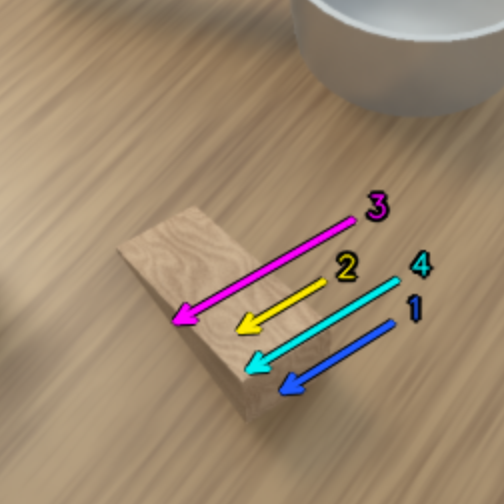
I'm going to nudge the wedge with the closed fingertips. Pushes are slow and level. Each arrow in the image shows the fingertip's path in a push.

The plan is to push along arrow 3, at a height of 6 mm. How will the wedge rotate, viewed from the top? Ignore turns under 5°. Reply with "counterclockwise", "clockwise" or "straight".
counterclockwise

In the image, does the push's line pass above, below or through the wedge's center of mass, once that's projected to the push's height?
Above it

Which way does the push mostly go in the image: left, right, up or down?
left

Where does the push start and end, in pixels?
From [352, 220] to [176, 321]
